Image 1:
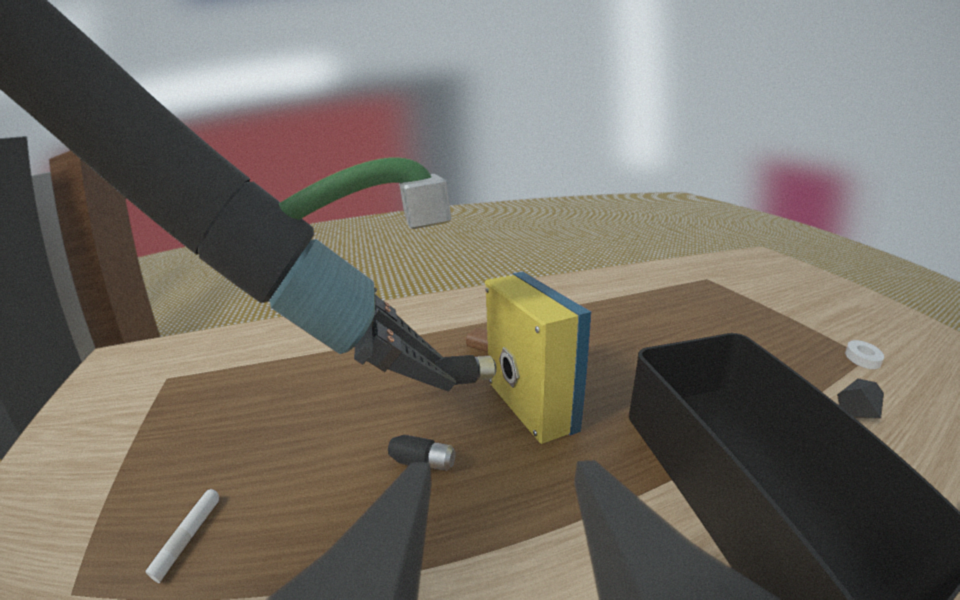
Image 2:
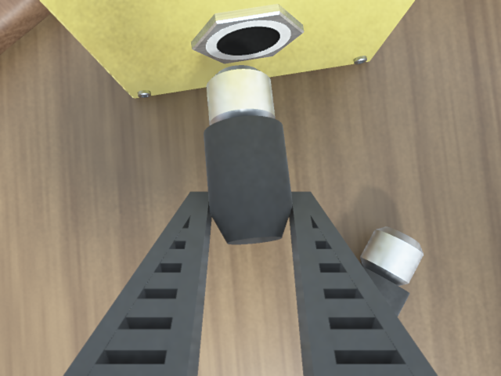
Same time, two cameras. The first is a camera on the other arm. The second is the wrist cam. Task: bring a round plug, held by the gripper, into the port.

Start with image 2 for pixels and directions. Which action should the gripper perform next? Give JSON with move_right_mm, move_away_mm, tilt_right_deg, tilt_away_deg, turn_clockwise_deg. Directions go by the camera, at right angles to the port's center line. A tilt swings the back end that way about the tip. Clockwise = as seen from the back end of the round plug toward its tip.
{"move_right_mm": 3.9, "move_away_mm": 1.0, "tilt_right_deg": 3, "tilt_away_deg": 9, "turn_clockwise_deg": 0}
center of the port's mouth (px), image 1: (507, 367)
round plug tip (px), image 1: (493, 367)
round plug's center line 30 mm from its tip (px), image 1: (449, 370)
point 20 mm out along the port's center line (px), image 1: (479, 375)
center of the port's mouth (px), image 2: (248, 41)
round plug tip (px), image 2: (237, 76)
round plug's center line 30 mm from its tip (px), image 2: (250, 199)
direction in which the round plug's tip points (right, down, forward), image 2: [-0.10, -0.97, 0.23]
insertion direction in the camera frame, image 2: [-0.16, -0.98, 0.08]
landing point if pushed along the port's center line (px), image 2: (232, 42)
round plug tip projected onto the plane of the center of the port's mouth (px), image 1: (504, 364)
